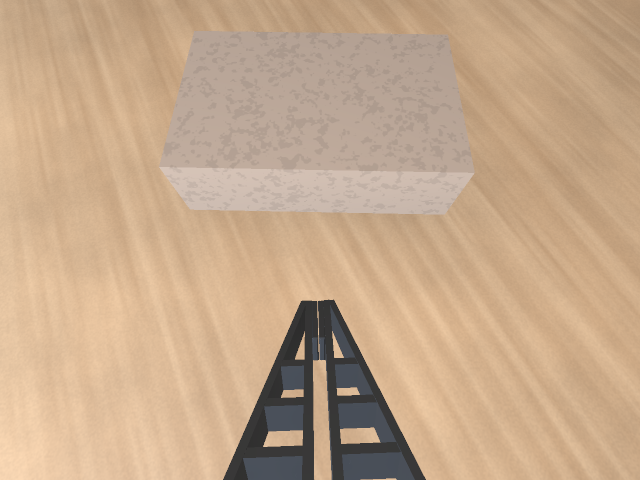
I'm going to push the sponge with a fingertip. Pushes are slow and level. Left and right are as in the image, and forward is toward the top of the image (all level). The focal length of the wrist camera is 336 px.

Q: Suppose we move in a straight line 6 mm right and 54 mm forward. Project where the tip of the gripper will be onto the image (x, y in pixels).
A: (336, 158)

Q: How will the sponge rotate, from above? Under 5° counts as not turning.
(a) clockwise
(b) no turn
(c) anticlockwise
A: c
